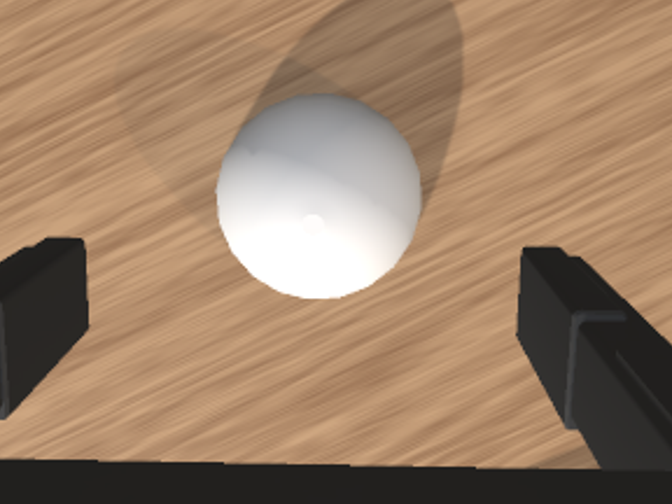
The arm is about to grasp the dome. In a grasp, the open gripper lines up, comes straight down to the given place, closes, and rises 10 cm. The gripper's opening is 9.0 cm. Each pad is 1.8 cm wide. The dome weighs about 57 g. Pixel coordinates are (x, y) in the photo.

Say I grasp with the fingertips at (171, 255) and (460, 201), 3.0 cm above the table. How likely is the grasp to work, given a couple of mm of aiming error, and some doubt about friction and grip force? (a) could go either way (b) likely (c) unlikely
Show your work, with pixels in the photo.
Way in: clear.
The fingers overlap it by 0.6 cm from their tips.
They meet a corner or a slope.
That's too steep for friction to hold.
Answer: c
